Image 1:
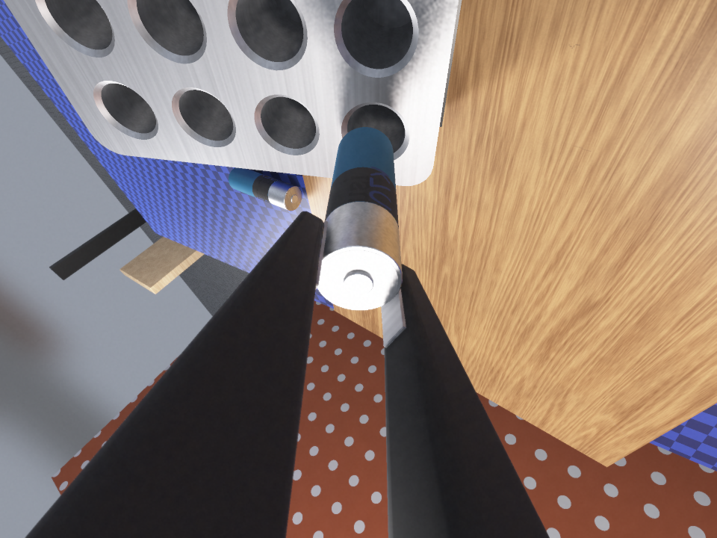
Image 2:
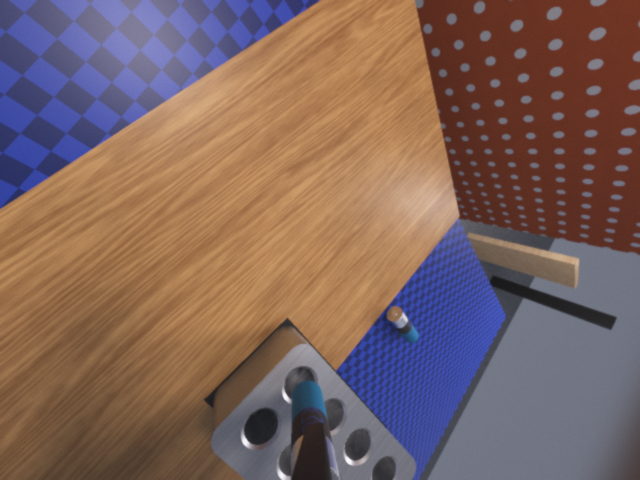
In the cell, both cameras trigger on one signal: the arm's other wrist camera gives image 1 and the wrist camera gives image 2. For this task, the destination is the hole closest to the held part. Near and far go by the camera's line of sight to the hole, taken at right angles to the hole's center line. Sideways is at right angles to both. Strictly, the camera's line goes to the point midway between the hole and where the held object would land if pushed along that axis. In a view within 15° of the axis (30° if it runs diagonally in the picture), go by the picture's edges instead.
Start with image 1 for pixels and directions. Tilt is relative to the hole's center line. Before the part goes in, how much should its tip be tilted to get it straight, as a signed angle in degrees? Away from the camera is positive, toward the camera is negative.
-14°

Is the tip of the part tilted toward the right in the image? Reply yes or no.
no

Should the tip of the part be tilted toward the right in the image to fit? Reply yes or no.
yes

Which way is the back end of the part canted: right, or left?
It's canted right.

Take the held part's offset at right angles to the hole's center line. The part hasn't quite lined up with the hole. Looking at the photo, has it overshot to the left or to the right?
It has overshot to the left.

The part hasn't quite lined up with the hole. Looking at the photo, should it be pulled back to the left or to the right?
It should be pulled back to the right.

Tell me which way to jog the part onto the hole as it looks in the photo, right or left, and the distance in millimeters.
Right, 1 millimeter
